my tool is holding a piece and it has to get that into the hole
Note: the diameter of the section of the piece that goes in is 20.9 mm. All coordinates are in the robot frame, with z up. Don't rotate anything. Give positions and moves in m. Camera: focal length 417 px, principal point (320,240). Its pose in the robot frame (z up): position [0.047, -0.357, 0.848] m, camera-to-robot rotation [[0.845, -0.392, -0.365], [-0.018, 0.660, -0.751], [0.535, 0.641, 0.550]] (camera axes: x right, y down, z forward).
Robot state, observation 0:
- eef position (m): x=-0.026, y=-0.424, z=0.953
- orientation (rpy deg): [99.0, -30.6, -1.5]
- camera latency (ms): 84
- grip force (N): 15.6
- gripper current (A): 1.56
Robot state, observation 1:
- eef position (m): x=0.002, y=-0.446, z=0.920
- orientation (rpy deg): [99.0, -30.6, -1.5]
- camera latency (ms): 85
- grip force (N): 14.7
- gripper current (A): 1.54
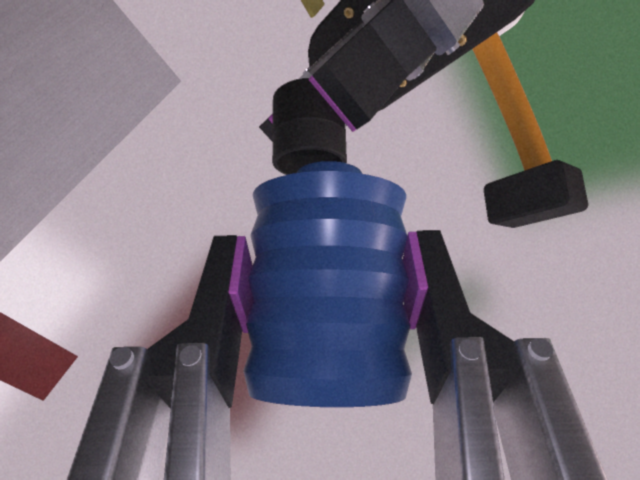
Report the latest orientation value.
[99.0, -30.6, -1.5]

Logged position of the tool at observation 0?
x=-0.026, y=-0.424, z=0.953

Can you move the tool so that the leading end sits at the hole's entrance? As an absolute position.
x=-0.004, y=-0.454, z=0.918

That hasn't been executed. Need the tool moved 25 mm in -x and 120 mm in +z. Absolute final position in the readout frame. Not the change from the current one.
x=-0.023, y=-0.446, z=1.040
